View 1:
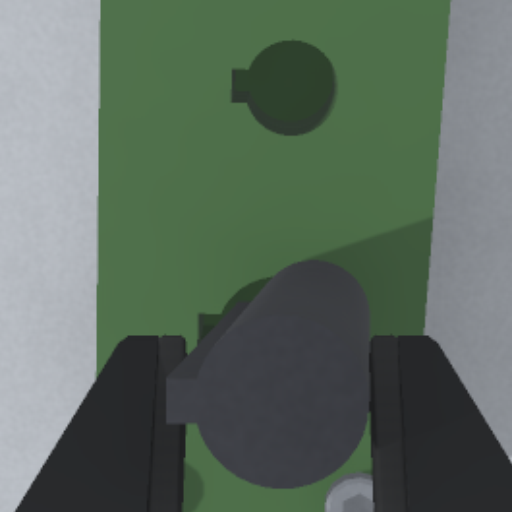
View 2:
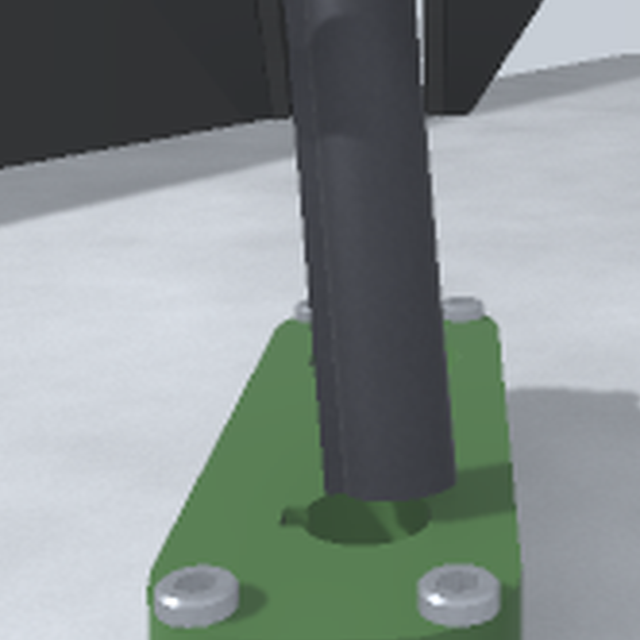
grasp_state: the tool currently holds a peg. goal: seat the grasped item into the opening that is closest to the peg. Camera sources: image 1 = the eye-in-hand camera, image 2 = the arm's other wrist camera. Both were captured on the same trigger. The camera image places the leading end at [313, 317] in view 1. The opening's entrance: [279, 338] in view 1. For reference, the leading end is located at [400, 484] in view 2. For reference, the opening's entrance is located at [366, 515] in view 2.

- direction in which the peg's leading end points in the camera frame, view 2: [0.09, 1.00, -0.02]
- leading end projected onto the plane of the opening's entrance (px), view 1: [312, 312]
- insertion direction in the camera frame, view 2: [0.02, 0.99, 0.11]

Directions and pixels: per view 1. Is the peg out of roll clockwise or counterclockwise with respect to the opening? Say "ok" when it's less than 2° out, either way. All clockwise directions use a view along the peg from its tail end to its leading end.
counterclockwise

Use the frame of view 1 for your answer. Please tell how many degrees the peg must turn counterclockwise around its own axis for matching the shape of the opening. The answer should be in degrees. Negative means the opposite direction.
-3
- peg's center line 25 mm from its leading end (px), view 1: [300, 350]

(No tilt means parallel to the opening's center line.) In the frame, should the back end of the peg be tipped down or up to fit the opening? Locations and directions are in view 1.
down

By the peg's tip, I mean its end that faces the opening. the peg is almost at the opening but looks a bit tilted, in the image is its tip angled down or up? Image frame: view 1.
its tip is angled down.
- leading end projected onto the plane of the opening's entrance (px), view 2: [401, 502]

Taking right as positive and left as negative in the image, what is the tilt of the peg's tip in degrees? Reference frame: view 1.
4°

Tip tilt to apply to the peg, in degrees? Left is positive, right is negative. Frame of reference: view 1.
+4°
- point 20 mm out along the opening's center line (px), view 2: [360, 313]
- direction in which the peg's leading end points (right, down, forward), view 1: [0.06, -0.17, 0.98]
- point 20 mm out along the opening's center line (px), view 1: [279, 396]
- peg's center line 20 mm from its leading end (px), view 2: [383, 281]

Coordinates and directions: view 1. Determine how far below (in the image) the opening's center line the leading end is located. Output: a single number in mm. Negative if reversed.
-2.7

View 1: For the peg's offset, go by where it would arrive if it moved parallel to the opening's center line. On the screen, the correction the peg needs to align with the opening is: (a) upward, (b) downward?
(b) downward

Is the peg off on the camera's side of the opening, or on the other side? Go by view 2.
the other side

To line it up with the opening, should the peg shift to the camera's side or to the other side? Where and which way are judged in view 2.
the camera's side
